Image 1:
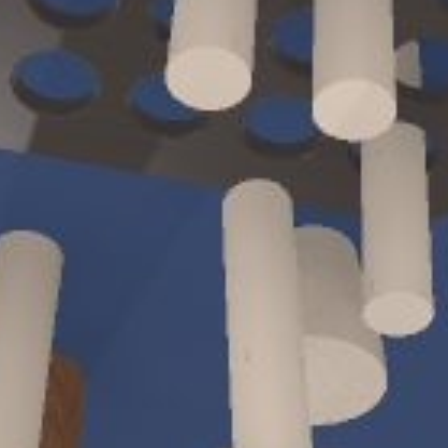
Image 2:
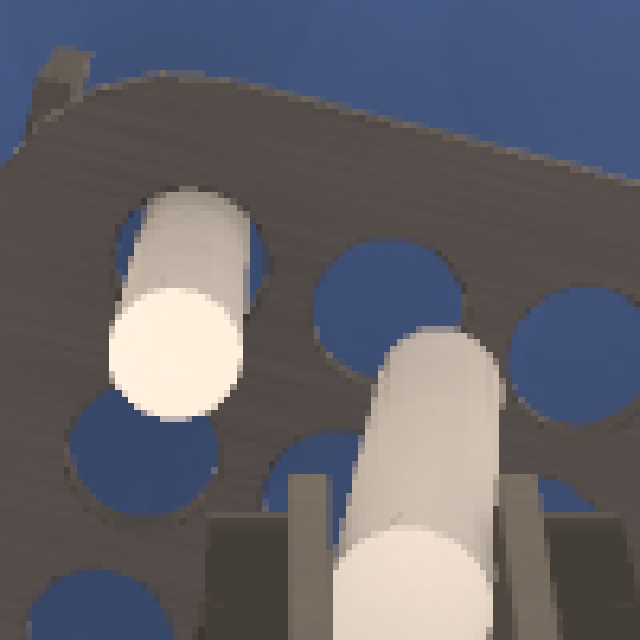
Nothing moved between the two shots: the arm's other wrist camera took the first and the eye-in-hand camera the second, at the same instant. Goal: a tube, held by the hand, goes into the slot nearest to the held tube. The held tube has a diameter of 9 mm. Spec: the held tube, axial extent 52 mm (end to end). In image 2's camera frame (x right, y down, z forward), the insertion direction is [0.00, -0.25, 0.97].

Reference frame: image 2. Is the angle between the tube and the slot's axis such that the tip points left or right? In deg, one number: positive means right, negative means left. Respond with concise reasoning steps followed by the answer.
Tip at (439, 386)
50 mm back along its center line: (410, 597)
If it were straight, that would be at (492, 617)
The difference has a component of 82.0 px left
At about 18.47 px/mm, that's 82.0 / 18.47 = 4.4 mm
Its tail end leans asin(4.4 / 50) = 5° that way, so its tip points right
=> 5

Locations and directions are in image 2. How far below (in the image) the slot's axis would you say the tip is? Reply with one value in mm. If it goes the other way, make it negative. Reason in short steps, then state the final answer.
Tip at (439, 386), slot at (388, 314)
Gap along the axis ≈ 15.2 mm
Pushed straight in, it lands at (428, 337)
Its miss has a component of 22.7 px down in the image
Scale that way ≈ 12.5 px/mm
Offset = 22.7 / 12.5 = 1.8 mm
=> 1.8

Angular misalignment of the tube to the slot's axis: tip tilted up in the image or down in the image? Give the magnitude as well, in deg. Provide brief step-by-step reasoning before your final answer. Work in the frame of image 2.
Tip at (439, 386)
50 mm back along its center line: (410, 597)
If it were straight, that would be at (492, 617)
The difference has a component of 19.3 px up in the image
At about 17.46 px/mm, that's 19.3 / 17.46 = 1.1 mm
Its tail end leans asin(1.1 / 50) = 1° that way, so its tip points down in the image
=> 1° down
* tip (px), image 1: (256, 200)
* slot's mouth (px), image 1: (283, 129)
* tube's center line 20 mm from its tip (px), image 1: (264, 324)
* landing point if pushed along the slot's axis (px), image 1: (261, 119)

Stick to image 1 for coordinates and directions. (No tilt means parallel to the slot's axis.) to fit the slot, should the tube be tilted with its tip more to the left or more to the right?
right

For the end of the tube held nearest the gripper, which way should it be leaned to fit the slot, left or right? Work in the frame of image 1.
left
